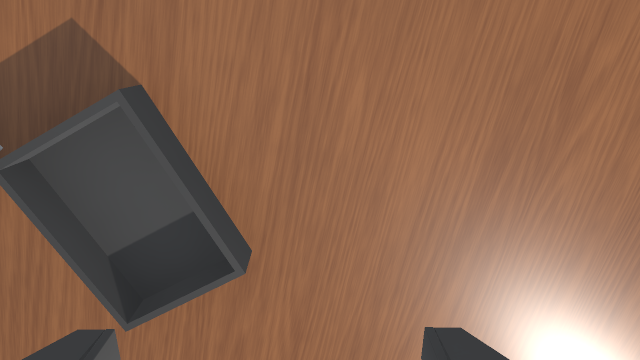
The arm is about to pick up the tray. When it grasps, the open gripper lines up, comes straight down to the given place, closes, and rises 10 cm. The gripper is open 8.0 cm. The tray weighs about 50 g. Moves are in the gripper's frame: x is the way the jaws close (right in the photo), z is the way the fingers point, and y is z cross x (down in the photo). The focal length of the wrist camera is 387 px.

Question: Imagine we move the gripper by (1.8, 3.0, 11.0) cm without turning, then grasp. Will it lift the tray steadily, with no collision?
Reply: No

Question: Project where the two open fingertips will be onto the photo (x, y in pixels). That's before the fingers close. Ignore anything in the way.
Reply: (252, 244) and (395, 244)

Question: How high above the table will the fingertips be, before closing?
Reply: 1.0 cm
